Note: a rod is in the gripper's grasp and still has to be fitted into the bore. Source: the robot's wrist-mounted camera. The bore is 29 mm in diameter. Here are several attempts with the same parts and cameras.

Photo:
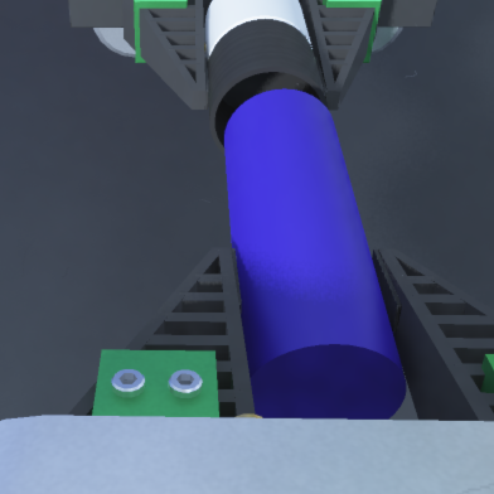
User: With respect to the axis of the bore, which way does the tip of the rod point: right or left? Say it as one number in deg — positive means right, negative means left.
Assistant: 0
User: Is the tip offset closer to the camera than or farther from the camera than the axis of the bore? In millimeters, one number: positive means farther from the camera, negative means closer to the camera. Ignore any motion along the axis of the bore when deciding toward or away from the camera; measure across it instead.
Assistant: -1

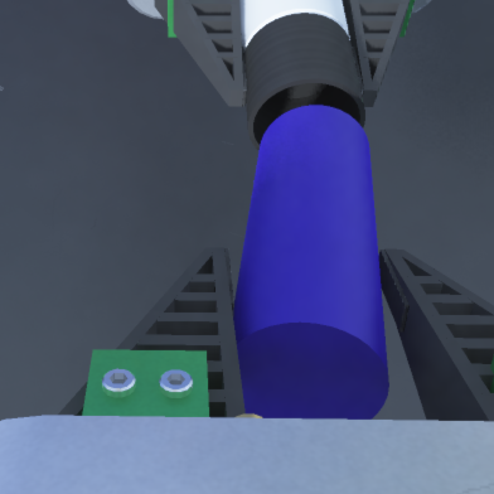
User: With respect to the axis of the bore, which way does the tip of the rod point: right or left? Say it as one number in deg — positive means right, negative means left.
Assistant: +5
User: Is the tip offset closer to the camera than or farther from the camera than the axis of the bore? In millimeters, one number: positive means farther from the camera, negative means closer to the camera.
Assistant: -3
